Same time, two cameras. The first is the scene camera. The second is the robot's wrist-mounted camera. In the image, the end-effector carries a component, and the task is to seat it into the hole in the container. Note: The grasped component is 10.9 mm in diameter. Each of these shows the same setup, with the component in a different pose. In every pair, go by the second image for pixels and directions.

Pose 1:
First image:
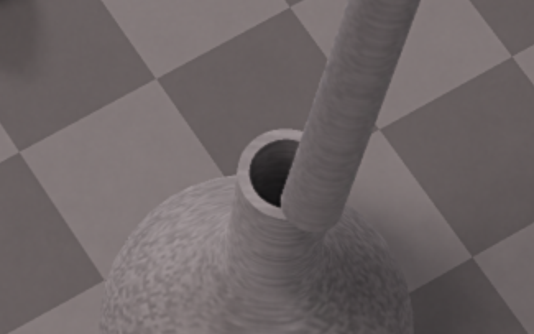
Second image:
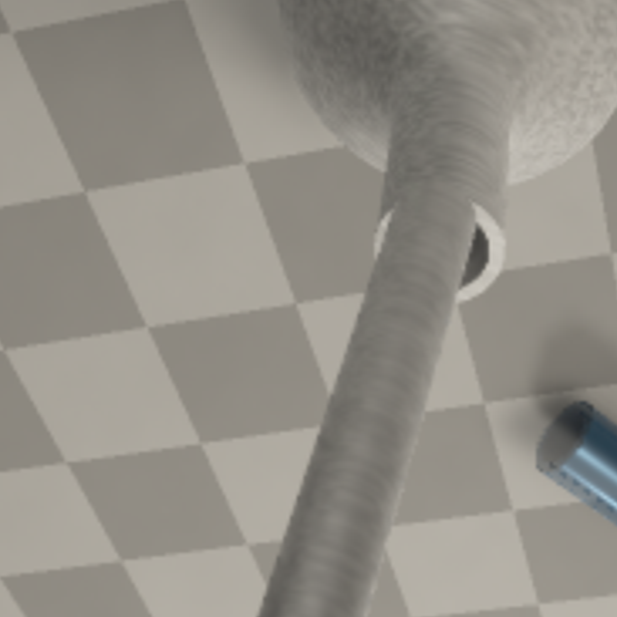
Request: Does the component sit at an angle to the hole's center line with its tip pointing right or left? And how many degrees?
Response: Right, 8°
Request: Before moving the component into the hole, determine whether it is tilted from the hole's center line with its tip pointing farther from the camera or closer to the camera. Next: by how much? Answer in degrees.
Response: Closer, 6°
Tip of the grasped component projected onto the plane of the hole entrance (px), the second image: (438, 187)
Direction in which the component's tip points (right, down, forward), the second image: [0.18, -0.80, 0.57]
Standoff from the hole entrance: 6.6 mm

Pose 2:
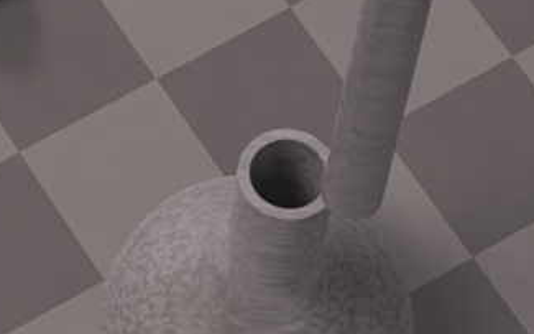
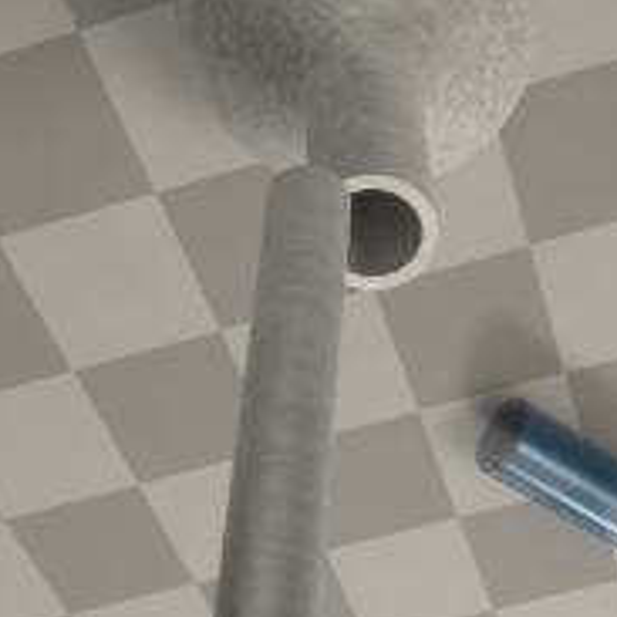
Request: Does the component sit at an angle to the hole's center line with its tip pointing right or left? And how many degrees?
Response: Right, 4°
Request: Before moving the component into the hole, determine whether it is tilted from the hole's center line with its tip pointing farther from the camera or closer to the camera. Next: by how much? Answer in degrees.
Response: Closer, 9°
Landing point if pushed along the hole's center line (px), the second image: (309, 173)
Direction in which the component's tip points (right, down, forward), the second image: [0.00, -0.82, 0.57]
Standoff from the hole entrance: 6.7 mm

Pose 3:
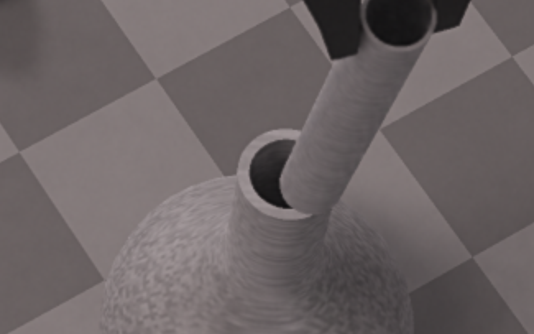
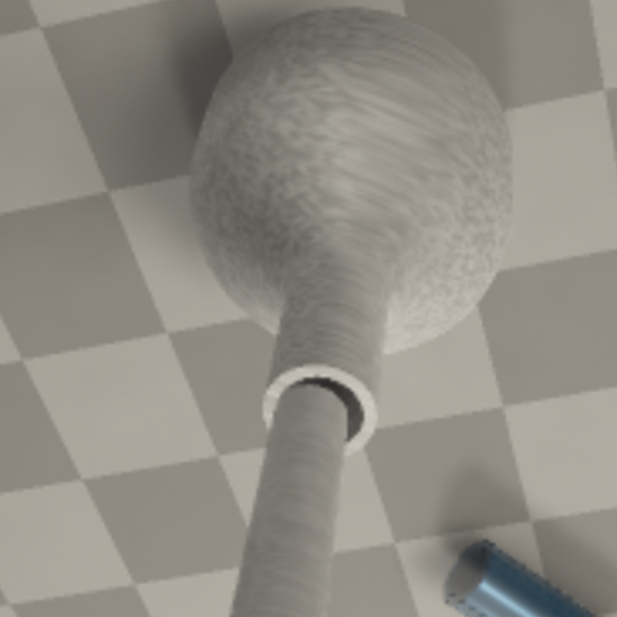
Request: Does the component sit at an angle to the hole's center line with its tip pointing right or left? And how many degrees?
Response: 0°
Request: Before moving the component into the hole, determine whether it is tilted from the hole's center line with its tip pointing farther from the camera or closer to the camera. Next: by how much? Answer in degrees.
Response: Farther, 11°
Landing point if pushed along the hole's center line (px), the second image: (319, 363)
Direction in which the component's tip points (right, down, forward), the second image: [-0.02, -0.54, 0.84]
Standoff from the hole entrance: 14.7 mm

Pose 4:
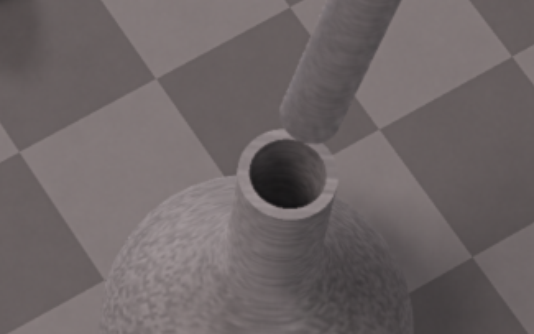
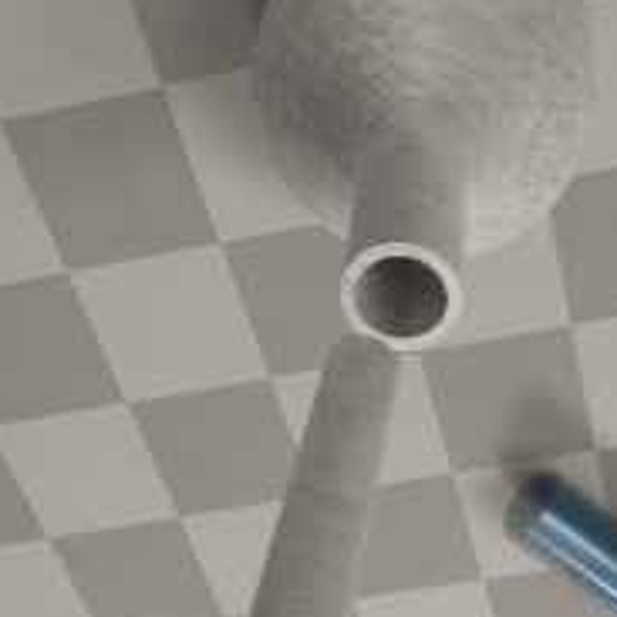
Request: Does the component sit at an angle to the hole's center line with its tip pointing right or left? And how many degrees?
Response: Right, 3°
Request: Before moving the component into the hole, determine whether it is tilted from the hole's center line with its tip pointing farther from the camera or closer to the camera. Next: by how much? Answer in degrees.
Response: Farther, 6°
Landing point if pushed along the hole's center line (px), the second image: (368, 324)
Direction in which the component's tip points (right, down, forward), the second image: [0.06, -0.61, 0.79]
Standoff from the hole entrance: 11.7 mm

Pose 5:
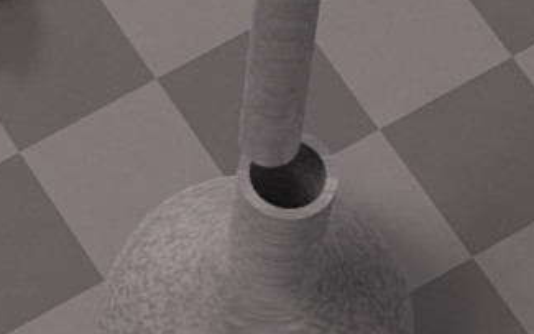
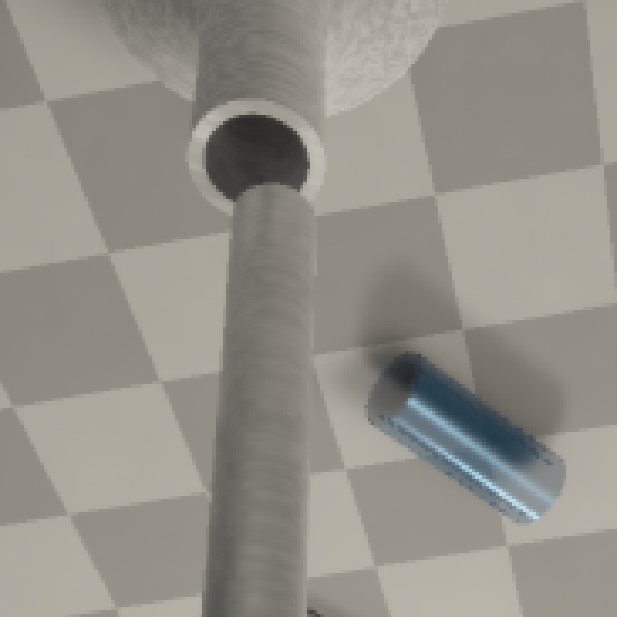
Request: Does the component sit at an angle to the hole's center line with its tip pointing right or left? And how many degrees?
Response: 0°
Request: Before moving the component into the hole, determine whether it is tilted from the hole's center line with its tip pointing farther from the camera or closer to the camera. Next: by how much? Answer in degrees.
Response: Closer, 5°
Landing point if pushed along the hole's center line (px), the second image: (274, 195)
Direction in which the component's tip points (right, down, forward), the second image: [-0.05, -0.80, 0.60]
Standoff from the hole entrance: 5.6 mm
